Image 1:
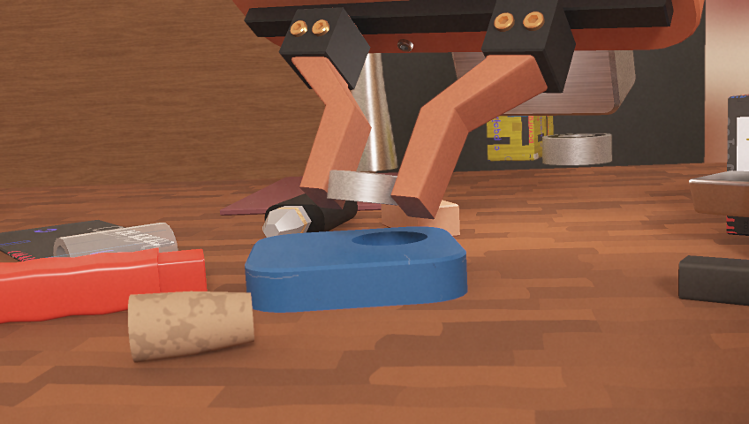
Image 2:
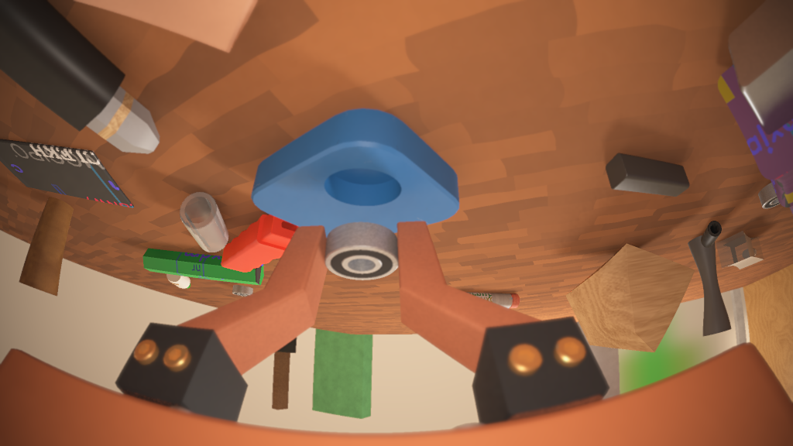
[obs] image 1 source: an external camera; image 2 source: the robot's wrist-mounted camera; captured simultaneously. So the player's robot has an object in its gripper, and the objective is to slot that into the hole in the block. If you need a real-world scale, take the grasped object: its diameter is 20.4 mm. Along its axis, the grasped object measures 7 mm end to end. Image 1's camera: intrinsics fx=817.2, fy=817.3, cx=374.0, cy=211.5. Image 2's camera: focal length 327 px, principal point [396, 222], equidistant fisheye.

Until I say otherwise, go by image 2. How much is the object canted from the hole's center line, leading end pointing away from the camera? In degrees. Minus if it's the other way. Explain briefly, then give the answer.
If it were straight, the object would be seen about 71° from end-on
It's seen about 59° from end-on
Its back end leans 71 - 59 = 12° nearer to the camera, so its leading end points further from the camera
Final answer: +12
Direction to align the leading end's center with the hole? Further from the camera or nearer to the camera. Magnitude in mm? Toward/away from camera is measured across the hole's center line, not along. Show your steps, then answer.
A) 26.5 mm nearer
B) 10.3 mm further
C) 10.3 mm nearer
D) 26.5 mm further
Image 2: leading end at [362, 242], hole at [362, 189]
Image 1: leading end at [365, 202], hole at [389, 238]
Let g be the gap along the axis, d the offset away from image 2's camera, and s the offset to the right in image 2
s ≈ 0.8 mm
In image 2 it looks 15.1 mm out along the axis: 0.88 g + 0.48 d = 15.1
In image 1 it looks 9.8 mm out along the axis: 0.98 g - 0.14 d - 0.11 s = 9.8
Solving: g = 11.6 mm, d = 10.3 mm
Final answer: C
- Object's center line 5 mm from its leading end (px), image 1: [367, 183]
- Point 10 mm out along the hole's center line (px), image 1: [387, 202]
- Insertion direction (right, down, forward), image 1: [0.05, 0.99, 0.15]
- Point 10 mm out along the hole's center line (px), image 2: [360, 223]
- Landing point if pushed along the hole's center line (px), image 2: [364, 205]
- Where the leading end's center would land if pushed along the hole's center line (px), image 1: [367, 244]
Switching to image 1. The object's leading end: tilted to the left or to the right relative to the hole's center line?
Left
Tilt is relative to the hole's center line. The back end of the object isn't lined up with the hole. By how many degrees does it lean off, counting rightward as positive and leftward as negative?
+9°
